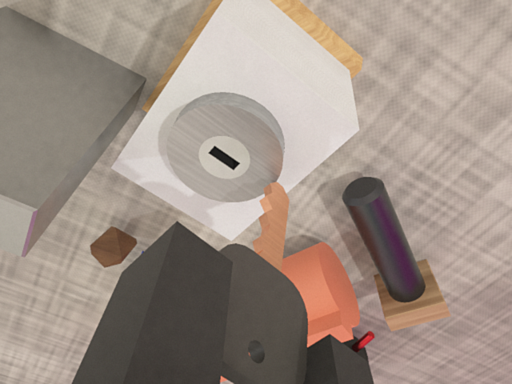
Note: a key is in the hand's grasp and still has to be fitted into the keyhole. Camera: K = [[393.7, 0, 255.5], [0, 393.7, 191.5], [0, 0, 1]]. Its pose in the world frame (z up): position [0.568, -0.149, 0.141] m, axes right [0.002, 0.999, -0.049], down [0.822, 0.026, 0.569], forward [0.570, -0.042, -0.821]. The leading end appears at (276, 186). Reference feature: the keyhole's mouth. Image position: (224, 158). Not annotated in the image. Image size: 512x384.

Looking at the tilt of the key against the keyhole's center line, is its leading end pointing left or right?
right

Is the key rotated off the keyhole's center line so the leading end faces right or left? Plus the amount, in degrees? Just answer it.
right, 2 degrees

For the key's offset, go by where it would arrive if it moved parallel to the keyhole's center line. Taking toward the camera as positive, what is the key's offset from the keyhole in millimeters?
-5.0 mm

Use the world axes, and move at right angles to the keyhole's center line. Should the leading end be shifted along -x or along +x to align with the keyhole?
-x

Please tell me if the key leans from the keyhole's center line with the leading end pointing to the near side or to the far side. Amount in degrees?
far side, 1 degree

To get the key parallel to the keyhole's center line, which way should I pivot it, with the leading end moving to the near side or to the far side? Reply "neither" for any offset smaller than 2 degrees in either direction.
neither

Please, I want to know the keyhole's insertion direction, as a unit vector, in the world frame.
[-0.08, 0.07, -0.99]

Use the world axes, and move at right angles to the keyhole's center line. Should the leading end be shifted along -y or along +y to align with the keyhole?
-y

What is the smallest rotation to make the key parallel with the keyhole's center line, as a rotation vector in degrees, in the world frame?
[-1, 1, 0]

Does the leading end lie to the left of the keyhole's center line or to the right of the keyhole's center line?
right

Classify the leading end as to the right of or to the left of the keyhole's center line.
right
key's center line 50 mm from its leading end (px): (248, 357)
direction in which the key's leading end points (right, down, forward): [0.14, -0.61, 0.78]
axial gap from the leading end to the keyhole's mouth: 1.3 mm
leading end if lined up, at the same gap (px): (223, 160)
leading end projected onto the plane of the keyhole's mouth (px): (277, 183)
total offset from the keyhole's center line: 16.3 mm
